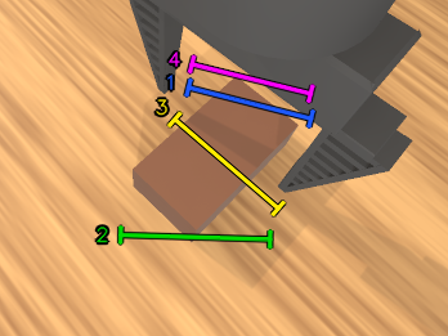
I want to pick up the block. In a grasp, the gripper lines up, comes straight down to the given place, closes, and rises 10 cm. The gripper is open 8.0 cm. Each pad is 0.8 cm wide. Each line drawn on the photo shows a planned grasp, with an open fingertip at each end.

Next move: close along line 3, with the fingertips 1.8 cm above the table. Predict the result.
It's held firmly, and lifts cleanly.
